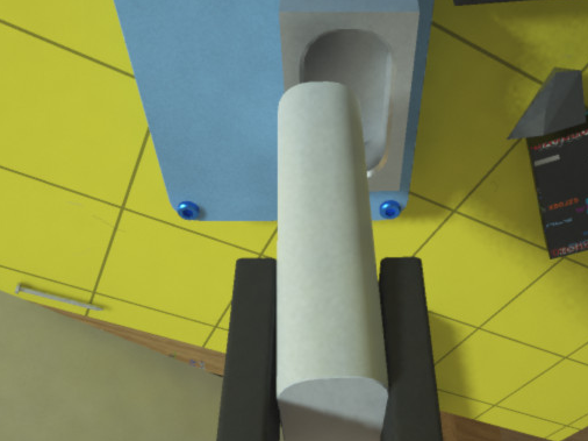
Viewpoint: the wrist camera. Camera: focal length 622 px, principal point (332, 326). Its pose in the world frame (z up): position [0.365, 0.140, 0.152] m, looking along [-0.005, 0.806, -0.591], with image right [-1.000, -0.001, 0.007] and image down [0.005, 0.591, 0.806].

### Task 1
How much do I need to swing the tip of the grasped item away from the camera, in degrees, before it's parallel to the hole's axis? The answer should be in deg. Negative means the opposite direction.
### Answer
+5

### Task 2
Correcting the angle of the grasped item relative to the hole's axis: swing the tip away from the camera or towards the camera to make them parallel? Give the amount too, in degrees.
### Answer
5° away

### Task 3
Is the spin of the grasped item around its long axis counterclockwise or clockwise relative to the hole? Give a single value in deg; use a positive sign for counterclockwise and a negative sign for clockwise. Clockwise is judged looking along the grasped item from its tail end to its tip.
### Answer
0

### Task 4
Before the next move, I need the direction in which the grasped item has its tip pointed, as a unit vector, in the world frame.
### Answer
[0.04, -0.08, -1.00]

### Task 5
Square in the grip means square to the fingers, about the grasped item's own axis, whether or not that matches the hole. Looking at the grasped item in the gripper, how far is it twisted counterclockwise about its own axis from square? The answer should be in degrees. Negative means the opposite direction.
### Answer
0
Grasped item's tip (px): (320, 151)
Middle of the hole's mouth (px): (346, 113)
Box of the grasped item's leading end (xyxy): [278, 81, 360, 207]
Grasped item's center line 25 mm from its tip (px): (324, 234)
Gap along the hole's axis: 14.1 mm
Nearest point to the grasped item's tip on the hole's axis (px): (348, 150)
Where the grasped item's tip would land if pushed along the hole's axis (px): (320, 114)
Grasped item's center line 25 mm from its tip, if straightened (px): (319, 227)
